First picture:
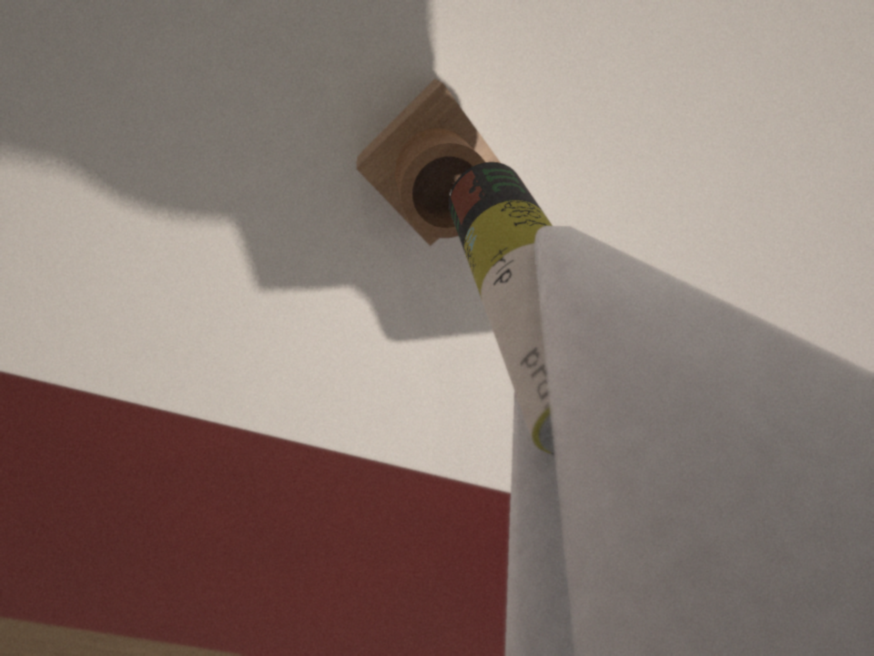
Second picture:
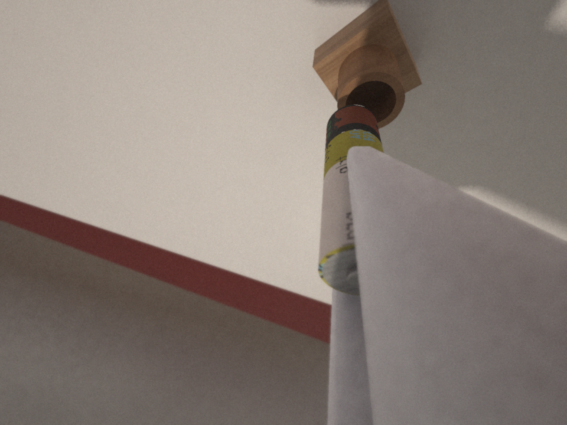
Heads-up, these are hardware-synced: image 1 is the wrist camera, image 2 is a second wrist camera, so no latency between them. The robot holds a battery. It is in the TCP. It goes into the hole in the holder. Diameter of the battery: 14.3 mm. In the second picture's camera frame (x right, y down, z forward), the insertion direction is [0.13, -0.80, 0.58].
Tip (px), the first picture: (485, 198)
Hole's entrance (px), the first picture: (447, 193)
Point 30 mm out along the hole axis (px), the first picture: (480, 252)
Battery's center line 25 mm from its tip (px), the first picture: (526, 278)
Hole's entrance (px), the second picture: (370, 104)
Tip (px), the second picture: (351, 128)
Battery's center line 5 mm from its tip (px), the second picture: (351, 136)
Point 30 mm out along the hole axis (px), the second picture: (377, 175)
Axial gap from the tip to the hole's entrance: 10.1 mm
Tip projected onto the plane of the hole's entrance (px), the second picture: (350, 108)
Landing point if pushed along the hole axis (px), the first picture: (473, 183)
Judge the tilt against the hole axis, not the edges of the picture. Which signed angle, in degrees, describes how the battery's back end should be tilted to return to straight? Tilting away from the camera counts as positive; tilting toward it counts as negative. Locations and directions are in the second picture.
+10°
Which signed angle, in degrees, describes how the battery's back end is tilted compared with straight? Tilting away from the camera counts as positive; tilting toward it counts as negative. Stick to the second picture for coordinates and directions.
-10°
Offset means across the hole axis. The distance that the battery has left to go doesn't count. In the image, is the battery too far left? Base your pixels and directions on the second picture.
Yes
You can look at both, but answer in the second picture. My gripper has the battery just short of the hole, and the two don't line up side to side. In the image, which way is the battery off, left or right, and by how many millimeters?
Left, 5.8 mm
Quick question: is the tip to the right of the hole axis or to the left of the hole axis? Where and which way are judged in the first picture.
Right
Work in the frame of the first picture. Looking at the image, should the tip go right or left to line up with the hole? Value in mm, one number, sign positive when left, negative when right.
5.5
